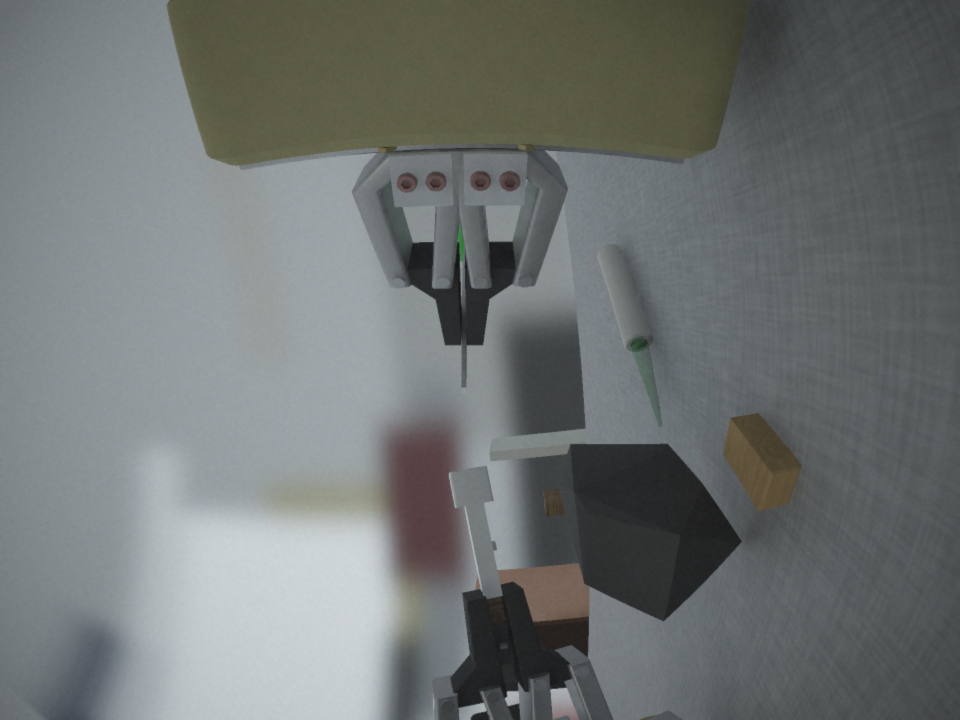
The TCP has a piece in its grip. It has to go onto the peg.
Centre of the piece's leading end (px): (466, 470)
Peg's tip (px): (463, 390)
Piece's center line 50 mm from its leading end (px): (494, 607)
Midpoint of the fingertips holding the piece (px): (491, 591)
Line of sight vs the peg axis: 70°
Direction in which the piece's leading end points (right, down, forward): [-0.19, -0.93, 0.31]
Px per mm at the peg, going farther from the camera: 0.9
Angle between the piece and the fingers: 0°
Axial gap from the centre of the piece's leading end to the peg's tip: 31.0 mm
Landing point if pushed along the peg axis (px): (467, 387)

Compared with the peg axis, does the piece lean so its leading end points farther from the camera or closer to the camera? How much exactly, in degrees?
Closer, 5°

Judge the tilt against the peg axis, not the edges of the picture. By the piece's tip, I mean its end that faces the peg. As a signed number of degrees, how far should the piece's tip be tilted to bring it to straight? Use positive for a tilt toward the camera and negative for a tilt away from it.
-5°

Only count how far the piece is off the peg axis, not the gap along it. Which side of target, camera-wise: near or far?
Near.

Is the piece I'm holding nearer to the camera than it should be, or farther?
It's nearer than it should be.
